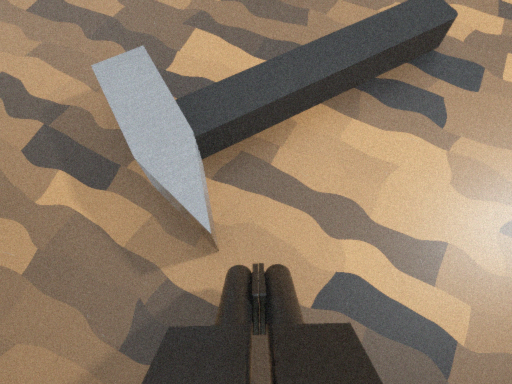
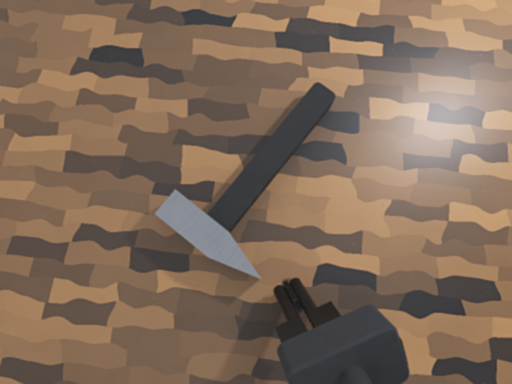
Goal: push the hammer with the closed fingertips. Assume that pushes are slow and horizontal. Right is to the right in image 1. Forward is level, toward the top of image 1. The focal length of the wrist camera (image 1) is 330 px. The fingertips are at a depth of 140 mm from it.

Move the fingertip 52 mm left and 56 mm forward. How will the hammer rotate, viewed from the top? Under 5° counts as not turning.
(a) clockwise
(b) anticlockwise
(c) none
a

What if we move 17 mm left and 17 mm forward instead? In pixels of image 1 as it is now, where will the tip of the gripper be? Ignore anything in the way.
(221, 240)

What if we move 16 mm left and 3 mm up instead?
(220, 278)

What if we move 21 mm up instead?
(258, 269)

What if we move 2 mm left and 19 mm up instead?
(252, 270)

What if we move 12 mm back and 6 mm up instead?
(258, 308)

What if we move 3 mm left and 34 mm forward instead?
(252, 206)

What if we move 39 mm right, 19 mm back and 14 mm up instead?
(366, 325)
